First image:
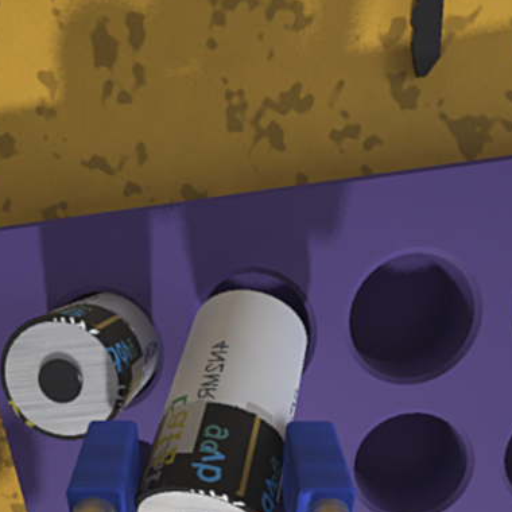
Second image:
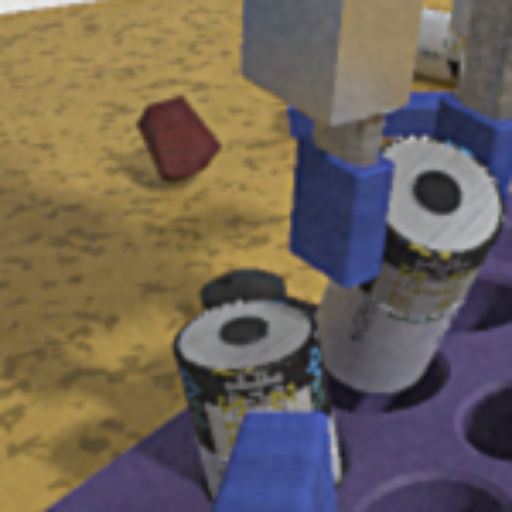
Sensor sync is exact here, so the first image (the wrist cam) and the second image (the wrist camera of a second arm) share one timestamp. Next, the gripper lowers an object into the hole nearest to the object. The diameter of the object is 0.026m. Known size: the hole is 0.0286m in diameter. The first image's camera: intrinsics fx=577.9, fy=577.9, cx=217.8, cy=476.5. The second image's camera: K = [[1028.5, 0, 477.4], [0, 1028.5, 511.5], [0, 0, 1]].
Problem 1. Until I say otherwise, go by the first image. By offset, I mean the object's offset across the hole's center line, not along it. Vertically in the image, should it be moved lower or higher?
Lower
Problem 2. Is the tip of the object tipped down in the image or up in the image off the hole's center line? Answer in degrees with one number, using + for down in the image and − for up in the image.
-33
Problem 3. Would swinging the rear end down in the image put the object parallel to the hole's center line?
No
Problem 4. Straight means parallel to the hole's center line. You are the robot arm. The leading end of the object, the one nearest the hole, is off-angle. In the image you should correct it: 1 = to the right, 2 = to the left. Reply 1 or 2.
2
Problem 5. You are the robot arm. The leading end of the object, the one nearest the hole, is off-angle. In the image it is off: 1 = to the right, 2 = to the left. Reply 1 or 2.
1
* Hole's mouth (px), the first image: (251, 335)
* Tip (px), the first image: (249, 336)
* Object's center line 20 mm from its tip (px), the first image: (232, 402)
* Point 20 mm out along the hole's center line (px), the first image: (247, 352)
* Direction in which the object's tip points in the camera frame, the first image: [0.21, -0.82, 0.53]
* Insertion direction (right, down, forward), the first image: [0.09, -0.39, 0.91]
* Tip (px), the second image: (371, 340)
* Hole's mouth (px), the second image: (380, 374)
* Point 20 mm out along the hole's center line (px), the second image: (370, 292)
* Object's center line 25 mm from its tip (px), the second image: (400, 275)
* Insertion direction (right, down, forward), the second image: [0.04, 0.77, 0.64]
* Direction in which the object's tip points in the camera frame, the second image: [-0.32, 0.37, 0.87]
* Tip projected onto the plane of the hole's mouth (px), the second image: (375, 372)
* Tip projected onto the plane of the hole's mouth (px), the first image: (250, 330)
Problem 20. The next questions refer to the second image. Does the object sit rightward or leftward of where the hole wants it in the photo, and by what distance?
Leftward, 1.1 mm
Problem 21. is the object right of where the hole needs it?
no
